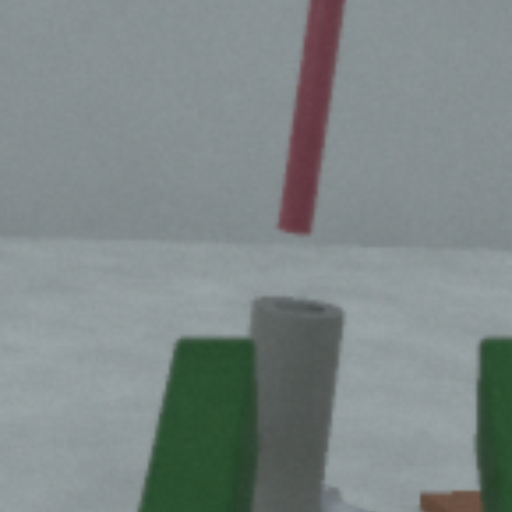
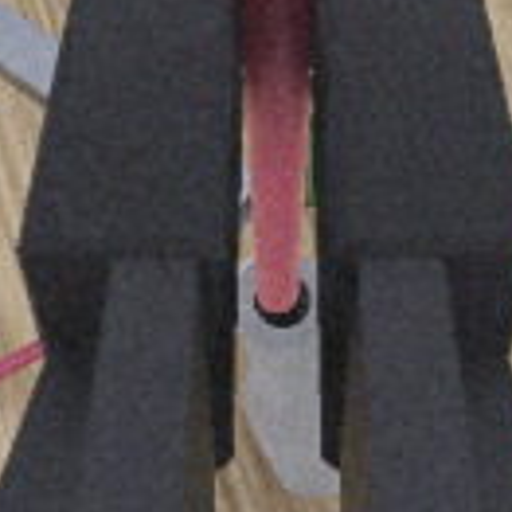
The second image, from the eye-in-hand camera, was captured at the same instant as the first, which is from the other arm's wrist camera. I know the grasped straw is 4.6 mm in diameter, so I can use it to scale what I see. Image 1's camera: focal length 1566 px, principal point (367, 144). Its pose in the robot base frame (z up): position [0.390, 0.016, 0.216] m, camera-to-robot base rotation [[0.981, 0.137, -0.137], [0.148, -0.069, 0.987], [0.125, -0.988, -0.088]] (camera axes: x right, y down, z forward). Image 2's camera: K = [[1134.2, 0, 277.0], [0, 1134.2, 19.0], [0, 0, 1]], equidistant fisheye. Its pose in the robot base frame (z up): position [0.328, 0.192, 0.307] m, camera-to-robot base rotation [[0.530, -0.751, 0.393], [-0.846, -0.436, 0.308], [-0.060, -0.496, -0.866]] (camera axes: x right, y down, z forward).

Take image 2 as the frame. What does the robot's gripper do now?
Swing the grasped straw's rear end 3 degrees left, pivoting on its tip. Move the grasped straw 1.9 mm to the far side. Then slide it straight in.
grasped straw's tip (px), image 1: (294, 230)
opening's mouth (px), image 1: (298, 307)
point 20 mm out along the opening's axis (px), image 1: (317, 157)
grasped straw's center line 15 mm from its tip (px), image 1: (310, 118)
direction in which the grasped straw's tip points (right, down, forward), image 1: [-0.15, 0.98, 0.14]
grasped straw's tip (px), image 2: (277, 292)
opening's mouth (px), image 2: (282, 300)
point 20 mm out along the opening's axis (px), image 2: (271, 248)
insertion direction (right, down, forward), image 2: [0.06, 0.50, 0.87]
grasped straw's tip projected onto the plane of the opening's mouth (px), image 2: (282, 316)
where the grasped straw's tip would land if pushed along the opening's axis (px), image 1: (285, 306)
